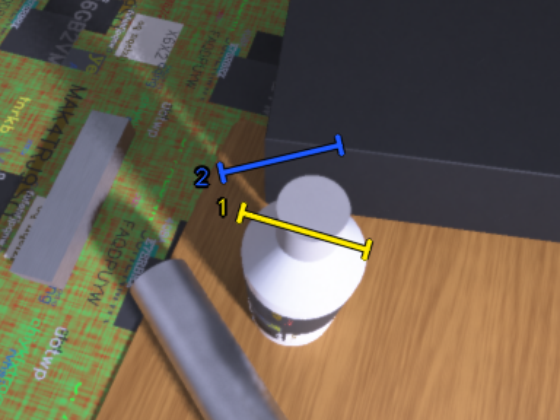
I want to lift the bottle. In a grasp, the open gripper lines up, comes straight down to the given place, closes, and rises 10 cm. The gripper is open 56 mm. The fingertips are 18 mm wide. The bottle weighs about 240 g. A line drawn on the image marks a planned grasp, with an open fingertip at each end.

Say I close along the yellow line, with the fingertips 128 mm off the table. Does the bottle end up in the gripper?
Yes.
